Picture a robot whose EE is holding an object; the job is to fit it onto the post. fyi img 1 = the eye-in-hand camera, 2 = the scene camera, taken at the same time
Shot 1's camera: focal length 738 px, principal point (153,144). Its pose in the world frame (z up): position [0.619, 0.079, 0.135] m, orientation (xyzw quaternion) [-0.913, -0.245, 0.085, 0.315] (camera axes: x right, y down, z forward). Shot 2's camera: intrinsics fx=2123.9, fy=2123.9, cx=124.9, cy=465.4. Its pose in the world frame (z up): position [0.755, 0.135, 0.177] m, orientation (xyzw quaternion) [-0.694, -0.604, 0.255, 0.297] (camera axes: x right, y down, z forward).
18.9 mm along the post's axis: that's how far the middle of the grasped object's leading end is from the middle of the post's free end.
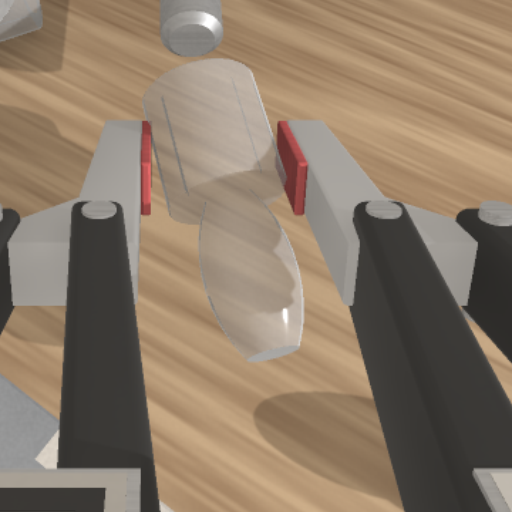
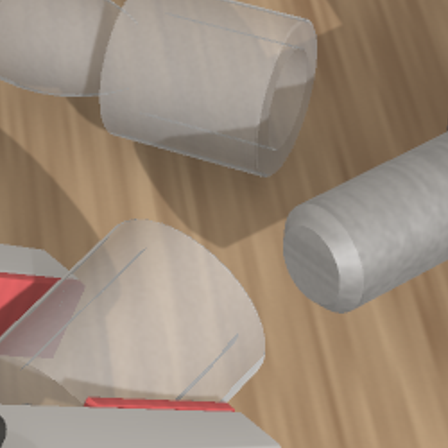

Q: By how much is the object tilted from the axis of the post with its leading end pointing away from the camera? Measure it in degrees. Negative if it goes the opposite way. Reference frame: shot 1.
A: -11.2

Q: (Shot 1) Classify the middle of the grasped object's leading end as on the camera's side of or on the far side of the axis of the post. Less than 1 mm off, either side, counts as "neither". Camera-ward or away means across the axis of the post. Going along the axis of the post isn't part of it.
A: Camera's side

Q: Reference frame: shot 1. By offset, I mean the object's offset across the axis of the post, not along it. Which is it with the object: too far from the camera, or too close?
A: Too close to the camera, 5 mm.

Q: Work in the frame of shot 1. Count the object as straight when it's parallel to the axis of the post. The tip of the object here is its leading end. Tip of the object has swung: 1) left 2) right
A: 1

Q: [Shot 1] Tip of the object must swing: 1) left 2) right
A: 2

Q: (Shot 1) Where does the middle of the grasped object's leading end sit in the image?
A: (197,91)

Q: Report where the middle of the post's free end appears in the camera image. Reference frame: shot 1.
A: (192,40)

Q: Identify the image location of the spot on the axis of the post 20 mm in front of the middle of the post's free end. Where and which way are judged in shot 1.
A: (195,111)

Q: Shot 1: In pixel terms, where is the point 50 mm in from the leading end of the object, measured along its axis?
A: (270,346)

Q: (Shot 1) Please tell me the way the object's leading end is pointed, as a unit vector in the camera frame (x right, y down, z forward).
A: [-0.21, -0.86, 0.46]

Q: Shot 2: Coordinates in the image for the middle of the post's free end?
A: (311,265)

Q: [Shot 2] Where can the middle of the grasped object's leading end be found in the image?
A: (186,298)

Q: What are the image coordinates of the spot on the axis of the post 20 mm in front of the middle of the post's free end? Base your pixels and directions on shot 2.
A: (175,334)

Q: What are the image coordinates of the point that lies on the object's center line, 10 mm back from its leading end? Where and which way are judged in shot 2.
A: (128,356)

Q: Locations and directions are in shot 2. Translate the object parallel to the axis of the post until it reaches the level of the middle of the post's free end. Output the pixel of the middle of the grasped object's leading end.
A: (315,233)

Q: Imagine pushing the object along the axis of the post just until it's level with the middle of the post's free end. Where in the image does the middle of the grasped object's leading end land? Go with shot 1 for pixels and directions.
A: (194,24)

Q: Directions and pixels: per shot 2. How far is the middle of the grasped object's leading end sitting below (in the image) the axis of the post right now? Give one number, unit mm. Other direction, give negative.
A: -3

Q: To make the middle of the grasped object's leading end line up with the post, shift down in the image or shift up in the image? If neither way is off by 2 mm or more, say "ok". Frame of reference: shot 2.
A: Down

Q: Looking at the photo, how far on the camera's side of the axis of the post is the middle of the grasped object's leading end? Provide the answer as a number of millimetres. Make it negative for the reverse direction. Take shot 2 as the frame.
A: 4

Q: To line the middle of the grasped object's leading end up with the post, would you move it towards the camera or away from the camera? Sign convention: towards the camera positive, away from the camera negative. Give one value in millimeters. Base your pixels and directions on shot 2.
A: -4
